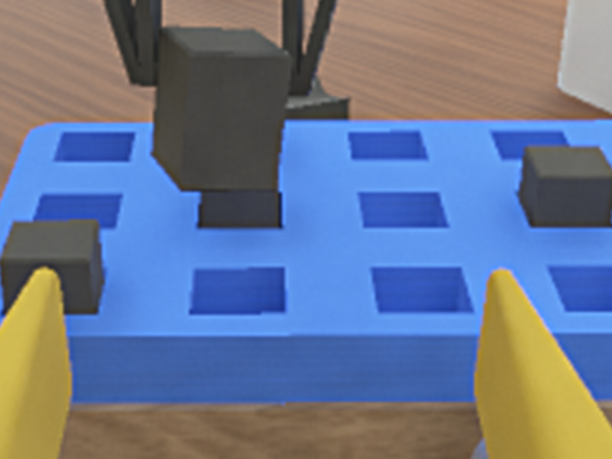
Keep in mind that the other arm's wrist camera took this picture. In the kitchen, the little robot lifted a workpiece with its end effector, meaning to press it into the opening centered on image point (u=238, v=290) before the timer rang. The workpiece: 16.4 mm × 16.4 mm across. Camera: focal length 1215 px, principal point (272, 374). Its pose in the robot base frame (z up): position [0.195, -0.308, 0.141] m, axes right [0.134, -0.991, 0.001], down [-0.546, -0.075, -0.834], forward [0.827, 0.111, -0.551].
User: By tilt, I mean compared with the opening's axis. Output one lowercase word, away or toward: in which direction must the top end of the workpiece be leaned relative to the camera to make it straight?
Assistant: toward
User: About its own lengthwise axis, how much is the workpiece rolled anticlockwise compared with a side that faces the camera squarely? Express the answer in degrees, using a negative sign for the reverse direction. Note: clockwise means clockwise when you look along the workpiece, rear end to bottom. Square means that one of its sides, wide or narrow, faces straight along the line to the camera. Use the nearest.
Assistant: 20
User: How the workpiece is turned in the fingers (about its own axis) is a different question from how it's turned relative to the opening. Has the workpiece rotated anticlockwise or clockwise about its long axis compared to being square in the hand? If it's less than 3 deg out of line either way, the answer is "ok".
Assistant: anticlockwise
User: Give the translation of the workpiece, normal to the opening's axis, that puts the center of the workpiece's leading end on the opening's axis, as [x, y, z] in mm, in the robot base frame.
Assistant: [16.5, -1.3, 0.0]
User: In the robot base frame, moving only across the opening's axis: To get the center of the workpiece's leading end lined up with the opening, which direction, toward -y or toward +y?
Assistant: -y
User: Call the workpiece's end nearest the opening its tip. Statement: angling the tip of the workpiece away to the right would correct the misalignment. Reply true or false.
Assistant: true
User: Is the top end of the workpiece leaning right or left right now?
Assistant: Right
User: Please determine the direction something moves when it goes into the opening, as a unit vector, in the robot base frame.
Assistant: [0.00, 0.00, -1.00]
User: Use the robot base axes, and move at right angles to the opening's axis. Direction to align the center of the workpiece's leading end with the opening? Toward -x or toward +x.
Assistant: +x
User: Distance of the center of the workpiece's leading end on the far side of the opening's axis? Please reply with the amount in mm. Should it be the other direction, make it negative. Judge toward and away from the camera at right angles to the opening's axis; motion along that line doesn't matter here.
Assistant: -16.0
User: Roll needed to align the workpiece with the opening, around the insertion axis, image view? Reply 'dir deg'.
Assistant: cw 20
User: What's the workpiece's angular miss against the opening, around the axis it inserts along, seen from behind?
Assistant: 20 degrees counterclockwise
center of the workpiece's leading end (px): (212, 174)
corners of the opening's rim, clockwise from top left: (193, 268), (284, 267), (286, 314), (189, 314)
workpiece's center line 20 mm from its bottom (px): (224, 52)
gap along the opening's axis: 30.8 mm
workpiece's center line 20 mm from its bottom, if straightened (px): (208, 55)
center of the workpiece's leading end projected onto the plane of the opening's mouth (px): (216, 335)
